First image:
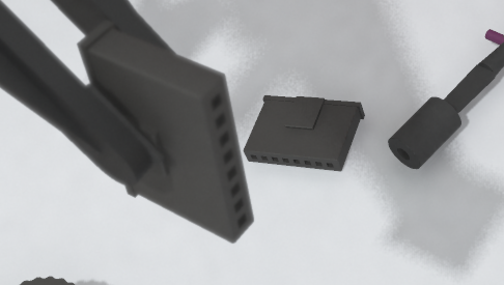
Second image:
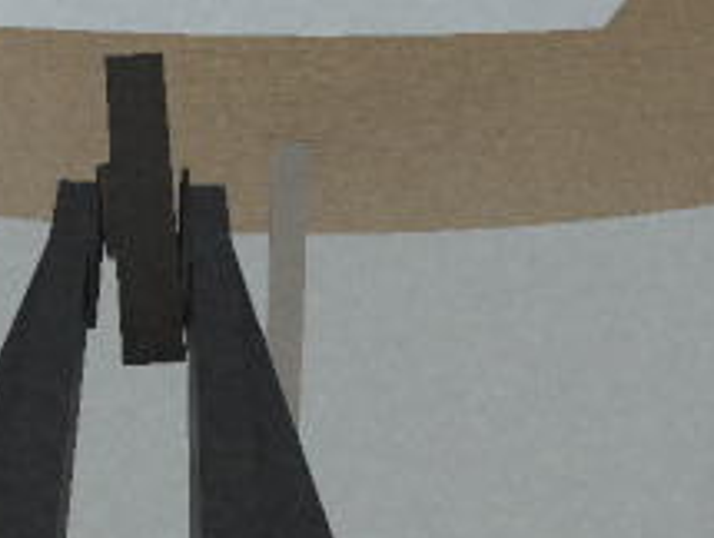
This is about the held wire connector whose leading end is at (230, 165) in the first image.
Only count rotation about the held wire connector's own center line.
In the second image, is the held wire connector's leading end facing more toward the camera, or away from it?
away

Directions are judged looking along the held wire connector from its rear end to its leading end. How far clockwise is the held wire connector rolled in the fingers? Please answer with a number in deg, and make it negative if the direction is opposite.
-5.6

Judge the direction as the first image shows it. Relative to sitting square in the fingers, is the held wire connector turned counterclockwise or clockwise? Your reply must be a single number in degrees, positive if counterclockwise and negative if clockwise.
-5.6

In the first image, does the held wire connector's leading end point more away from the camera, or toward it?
toward

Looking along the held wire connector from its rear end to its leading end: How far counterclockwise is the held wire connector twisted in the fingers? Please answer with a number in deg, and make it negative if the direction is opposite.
5.6
